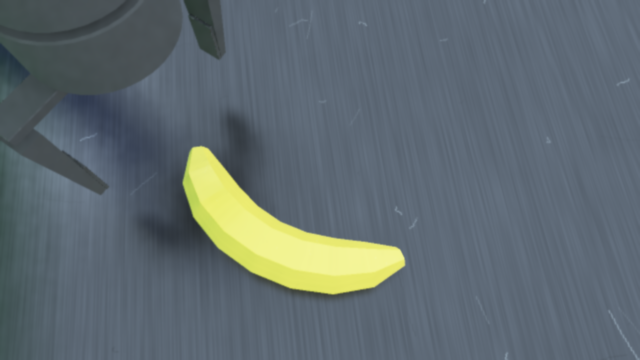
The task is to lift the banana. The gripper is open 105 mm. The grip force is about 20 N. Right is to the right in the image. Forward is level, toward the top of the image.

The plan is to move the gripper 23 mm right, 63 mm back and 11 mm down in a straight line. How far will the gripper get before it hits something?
All the way
